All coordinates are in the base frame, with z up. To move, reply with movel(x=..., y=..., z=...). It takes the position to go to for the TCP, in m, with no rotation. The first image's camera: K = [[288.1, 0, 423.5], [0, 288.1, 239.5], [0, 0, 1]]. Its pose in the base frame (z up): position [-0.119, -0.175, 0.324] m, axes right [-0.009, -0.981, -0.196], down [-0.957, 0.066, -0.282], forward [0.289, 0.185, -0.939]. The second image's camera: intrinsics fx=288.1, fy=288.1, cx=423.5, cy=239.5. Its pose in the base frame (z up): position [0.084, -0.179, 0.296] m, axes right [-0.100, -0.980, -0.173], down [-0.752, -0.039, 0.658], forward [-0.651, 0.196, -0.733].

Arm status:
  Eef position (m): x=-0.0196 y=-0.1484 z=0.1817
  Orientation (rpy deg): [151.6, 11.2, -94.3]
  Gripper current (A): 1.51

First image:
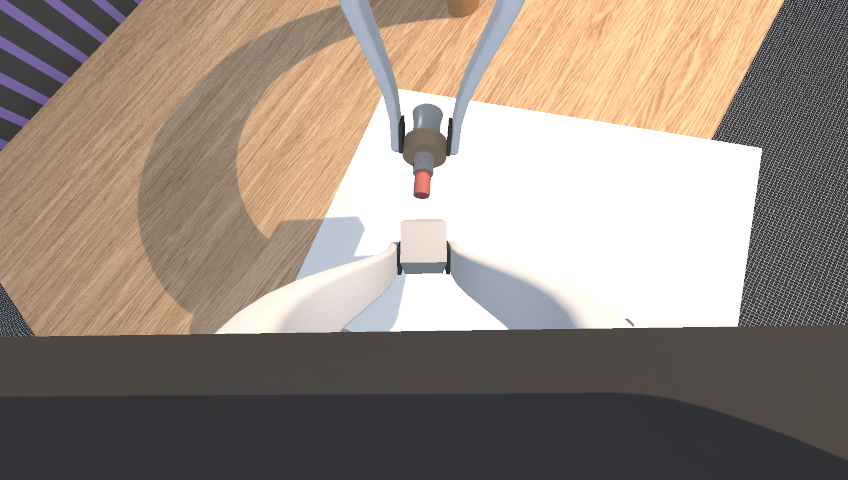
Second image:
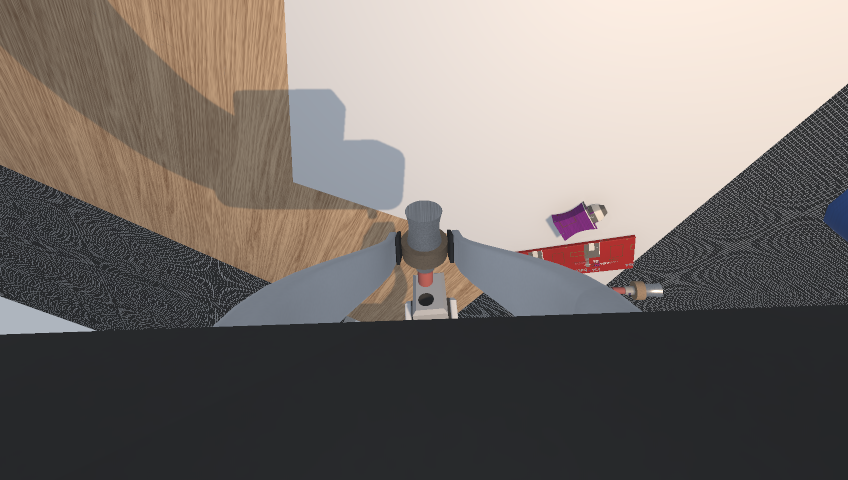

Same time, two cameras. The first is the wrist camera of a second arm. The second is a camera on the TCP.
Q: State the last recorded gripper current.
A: 1.51 A
